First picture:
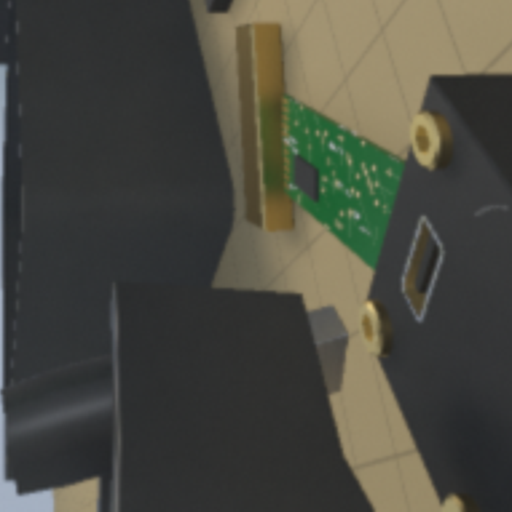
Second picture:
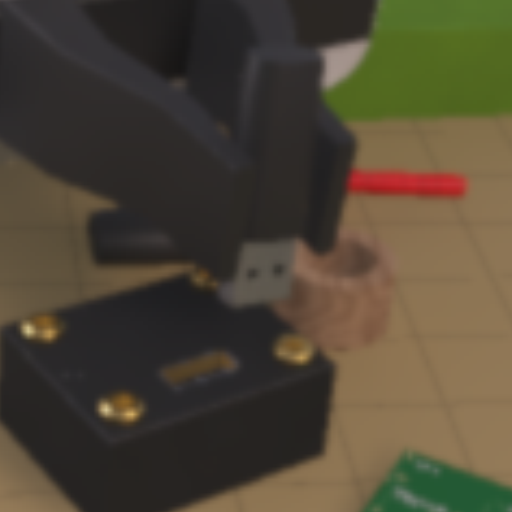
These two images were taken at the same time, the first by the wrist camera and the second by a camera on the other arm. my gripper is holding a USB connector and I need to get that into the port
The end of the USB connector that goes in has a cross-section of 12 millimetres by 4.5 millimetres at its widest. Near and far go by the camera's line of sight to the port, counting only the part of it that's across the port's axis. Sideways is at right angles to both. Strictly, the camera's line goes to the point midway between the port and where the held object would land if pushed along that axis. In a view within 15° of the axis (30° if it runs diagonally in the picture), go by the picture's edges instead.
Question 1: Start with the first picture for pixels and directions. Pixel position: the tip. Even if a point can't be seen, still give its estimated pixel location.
[337, 347]
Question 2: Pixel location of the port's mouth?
[421, 269]
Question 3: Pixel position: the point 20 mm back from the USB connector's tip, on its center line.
[190, 390]
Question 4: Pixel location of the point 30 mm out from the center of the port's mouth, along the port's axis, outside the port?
[190, 281]
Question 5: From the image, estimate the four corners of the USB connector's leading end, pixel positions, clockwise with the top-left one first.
[333, 303], [350, 334], [342, 392], [326, 359]
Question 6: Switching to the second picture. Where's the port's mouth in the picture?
[199, 369]
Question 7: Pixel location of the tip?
[254, 298]
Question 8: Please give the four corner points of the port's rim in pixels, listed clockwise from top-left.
[159, 371], [221, 351], [238, 366], [175, 387]
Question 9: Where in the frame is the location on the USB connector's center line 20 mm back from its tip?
[268, 187]
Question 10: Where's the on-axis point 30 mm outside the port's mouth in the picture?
[213, 215]
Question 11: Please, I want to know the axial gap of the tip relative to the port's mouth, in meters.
0.010
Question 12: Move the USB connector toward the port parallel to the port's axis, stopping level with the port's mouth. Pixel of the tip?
[248, 345]
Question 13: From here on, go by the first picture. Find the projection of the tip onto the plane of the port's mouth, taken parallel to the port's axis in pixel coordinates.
[408, 343]
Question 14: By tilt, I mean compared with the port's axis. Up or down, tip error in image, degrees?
Up 10°
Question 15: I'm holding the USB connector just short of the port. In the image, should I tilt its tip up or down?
Down
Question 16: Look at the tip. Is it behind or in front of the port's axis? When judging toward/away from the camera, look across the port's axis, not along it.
Behind
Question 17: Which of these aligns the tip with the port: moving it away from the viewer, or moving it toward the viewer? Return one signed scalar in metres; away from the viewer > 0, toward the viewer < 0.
-0.008
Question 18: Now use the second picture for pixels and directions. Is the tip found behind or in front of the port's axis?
Behind
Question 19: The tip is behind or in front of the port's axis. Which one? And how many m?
0.009 m behind
